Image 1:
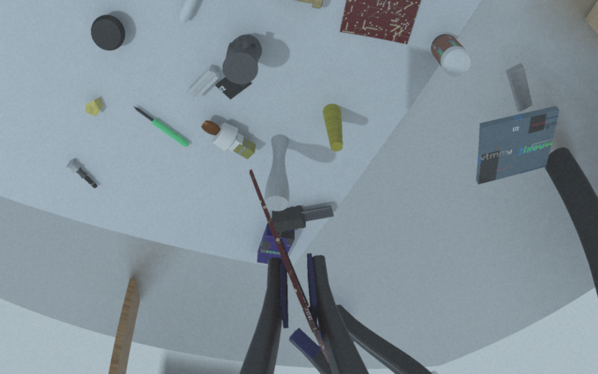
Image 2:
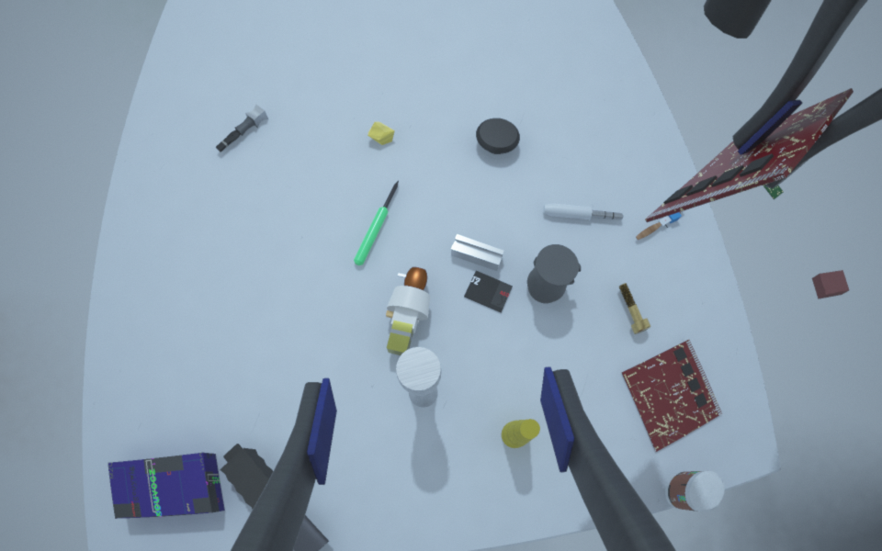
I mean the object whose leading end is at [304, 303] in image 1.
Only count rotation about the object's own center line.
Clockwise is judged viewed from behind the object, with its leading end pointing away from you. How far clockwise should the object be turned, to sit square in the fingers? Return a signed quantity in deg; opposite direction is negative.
18
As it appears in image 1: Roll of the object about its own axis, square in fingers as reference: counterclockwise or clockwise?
Counterclockwise
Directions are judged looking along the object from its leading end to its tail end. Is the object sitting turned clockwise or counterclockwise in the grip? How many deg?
Clockwise, 18 degrees
